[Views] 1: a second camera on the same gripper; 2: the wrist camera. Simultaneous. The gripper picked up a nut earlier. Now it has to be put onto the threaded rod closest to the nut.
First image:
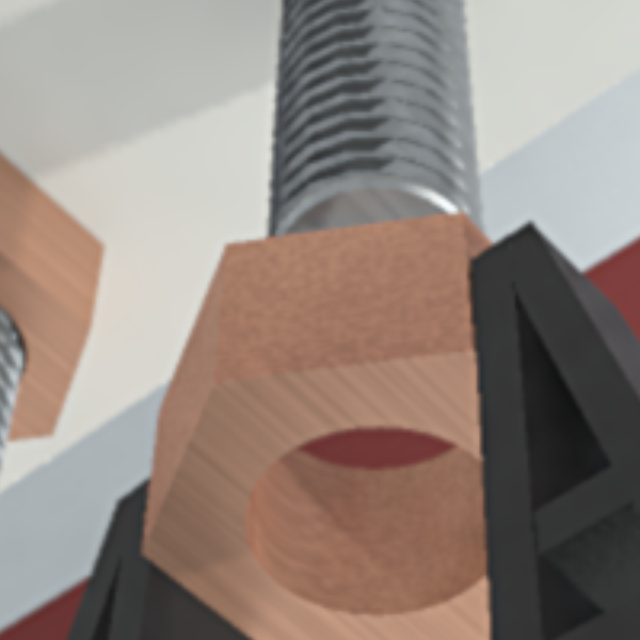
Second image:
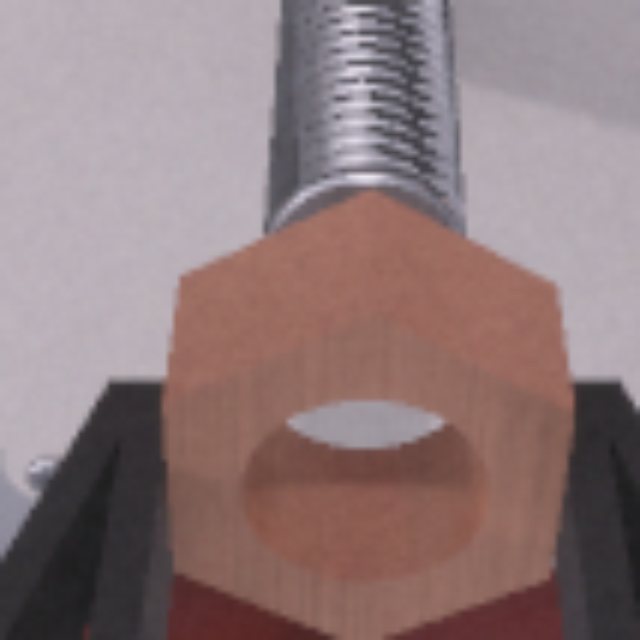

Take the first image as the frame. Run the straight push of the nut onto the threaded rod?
Yes. It's lined up and straight, so push it straight on.

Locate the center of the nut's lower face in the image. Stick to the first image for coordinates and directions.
(376, 380)

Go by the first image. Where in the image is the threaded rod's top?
(375, 272)

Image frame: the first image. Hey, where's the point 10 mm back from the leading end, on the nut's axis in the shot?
(377, 484)

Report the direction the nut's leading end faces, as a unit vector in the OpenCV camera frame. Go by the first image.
[0.00, -0.68, 0.73]

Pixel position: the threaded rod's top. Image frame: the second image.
(365, 262)

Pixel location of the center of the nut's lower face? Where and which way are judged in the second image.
(365, 363)

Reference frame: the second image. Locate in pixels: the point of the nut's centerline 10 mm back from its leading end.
(365, 458)

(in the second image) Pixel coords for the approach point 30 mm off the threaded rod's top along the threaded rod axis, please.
(365, 543)

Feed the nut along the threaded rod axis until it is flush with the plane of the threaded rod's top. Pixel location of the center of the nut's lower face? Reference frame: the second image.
(365, 263)

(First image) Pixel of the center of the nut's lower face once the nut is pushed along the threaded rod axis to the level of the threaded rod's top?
(374, 271)
